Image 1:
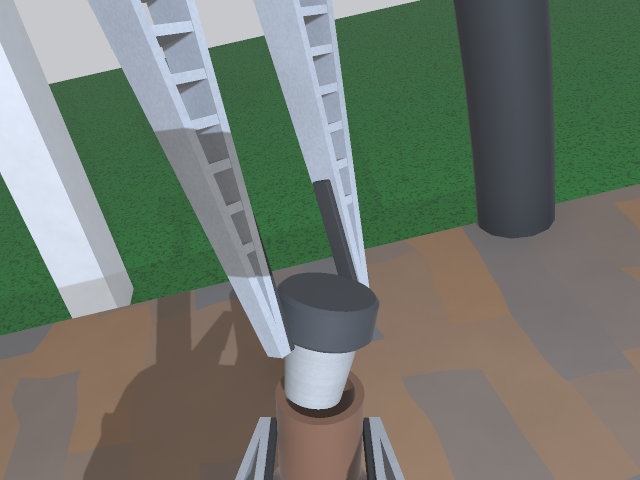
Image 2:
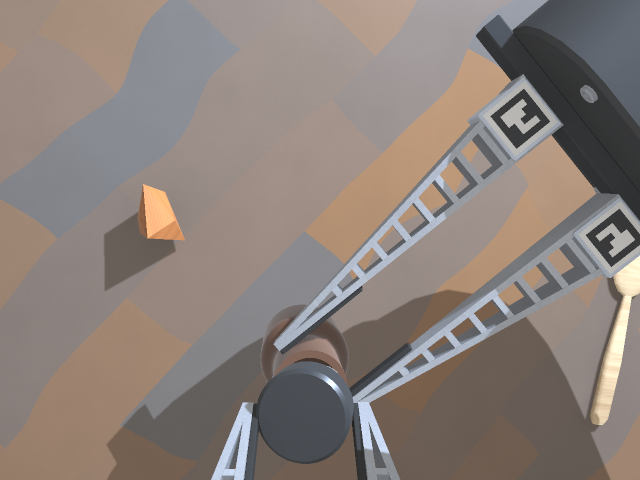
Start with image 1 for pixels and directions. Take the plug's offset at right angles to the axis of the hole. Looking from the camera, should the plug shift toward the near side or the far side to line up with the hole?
Far side
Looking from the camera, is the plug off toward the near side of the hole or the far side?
Near side
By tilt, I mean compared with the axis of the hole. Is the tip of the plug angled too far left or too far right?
Too far left
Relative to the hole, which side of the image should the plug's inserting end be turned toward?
Right
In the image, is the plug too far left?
Yes
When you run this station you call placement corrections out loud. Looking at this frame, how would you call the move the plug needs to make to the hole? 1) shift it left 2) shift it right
2
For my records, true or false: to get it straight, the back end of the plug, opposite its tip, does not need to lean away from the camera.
True
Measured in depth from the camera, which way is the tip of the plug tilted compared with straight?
Toward the camera
